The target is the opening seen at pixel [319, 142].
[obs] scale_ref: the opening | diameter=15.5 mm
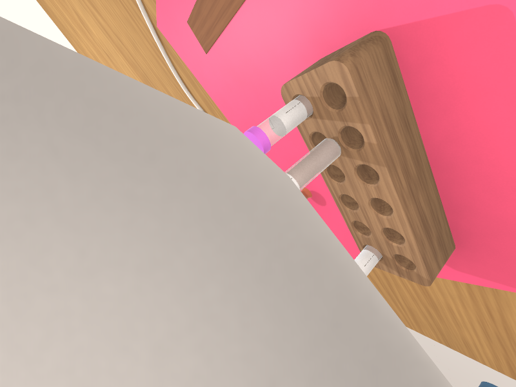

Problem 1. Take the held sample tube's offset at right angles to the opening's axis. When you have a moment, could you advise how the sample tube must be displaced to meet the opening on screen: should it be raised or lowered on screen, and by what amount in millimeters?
Raised, 8 mm

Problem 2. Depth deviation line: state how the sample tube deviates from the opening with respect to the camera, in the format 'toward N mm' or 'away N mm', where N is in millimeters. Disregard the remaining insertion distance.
toward 10 mm

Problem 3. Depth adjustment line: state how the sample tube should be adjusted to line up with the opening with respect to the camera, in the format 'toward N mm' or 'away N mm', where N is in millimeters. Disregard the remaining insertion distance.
away 10 mm

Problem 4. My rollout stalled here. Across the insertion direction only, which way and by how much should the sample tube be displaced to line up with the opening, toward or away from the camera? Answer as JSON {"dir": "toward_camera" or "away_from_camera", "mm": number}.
{"dir": "away_from_camera", "mm": 10}
